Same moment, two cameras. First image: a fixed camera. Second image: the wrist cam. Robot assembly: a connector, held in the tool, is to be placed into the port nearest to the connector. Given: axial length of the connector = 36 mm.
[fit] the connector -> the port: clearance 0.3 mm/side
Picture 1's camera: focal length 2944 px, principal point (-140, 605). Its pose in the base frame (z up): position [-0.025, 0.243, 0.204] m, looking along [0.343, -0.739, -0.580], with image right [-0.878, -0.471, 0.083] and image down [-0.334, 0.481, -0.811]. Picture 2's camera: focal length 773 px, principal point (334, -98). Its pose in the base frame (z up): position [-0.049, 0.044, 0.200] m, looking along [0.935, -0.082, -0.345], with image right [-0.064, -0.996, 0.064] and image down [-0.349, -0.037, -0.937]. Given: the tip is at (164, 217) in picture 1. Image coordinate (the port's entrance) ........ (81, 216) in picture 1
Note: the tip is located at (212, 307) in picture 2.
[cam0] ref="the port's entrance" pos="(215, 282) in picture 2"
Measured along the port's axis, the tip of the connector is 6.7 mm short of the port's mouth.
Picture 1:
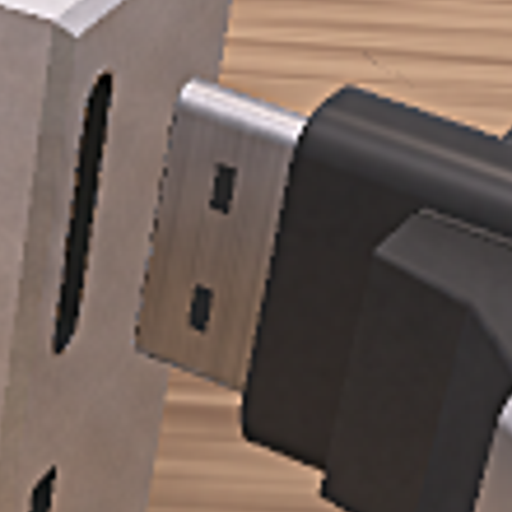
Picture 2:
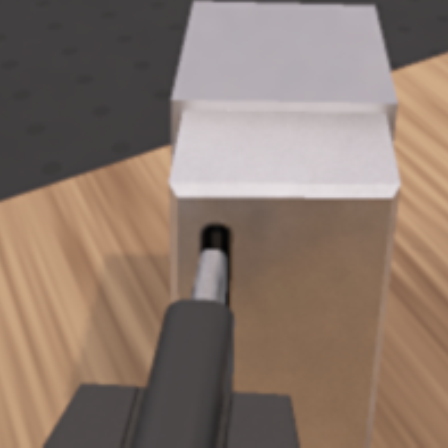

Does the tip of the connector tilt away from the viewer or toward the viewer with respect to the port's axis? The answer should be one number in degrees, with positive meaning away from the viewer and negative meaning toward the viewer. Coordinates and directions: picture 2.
-1

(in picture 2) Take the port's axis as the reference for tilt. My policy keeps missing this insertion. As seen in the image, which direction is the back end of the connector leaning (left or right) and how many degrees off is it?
Left, 4 degrees

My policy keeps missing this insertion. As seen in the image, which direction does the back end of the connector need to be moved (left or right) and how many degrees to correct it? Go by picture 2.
Right, 4 degrees

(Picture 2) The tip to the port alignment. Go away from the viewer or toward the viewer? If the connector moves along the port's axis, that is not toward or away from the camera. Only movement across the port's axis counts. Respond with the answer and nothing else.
Away

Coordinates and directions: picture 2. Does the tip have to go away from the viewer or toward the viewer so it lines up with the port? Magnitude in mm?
Away, 2.1 mm
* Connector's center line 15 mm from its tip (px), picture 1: (340, 284)
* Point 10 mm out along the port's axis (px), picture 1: (199, 253)
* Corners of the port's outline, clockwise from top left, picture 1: (88, 86), (114, 64), (75, 336), (50, 360)
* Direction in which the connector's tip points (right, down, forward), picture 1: [-0.84, -0.38, 0.39]
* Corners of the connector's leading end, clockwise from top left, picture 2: (199, 248), (226, 250), (224, 362), (199, 360)
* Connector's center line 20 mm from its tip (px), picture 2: (187, 437)
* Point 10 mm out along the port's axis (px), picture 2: (210, 335)
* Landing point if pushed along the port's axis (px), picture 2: (215, 272)
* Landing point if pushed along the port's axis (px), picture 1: (85, 192)

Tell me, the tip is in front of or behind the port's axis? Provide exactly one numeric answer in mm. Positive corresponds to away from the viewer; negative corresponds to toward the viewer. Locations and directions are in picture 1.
-1.0

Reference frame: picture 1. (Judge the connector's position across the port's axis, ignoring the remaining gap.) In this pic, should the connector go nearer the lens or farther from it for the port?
Farther
